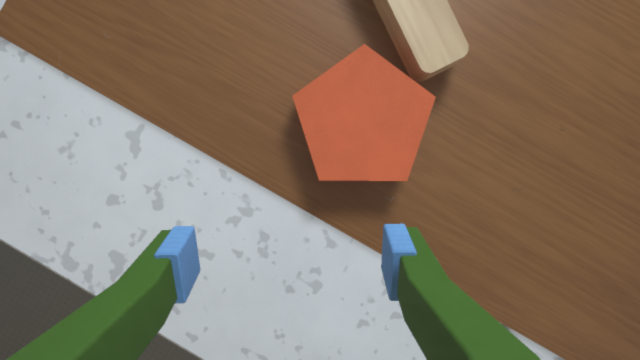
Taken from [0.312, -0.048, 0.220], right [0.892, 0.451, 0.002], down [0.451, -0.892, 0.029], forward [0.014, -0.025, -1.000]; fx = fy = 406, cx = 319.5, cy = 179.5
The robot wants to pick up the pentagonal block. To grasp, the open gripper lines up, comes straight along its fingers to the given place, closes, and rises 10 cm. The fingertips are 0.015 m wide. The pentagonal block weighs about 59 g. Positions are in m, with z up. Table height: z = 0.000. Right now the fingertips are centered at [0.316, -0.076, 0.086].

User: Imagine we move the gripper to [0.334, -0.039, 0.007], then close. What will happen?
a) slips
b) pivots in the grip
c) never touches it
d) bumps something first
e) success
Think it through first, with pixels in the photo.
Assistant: Open fingertips: [306, 173] and [422, 172]
Their height above the table: 0.007 m
Way in: clear.
The fingers overlap it by 0.014 m from their tips.
Width at the pads: 0.049 m
Once gripped, the pads press on it about 20° from head-on.
Weight: about 59 g
Center of mass: [361, 122]
The pads can hold that.
Answer: e

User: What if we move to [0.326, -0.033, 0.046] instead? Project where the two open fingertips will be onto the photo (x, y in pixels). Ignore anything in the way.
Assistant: [292, 152] and [434, 151]

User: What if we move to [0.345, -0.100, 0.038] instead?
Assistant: [265, 304] and [399, 302]

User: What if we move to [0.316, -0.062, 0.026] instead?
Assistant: [248, 198] and [375, 197]

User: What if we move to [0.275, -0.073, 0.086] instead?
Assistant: [90, 186] and [275, 184]

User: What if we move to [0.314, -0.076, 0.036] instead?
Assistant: [228, 226] and [362, 224]

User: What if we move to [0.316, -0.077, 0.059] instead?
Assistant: [216, 239] and [369, 237]
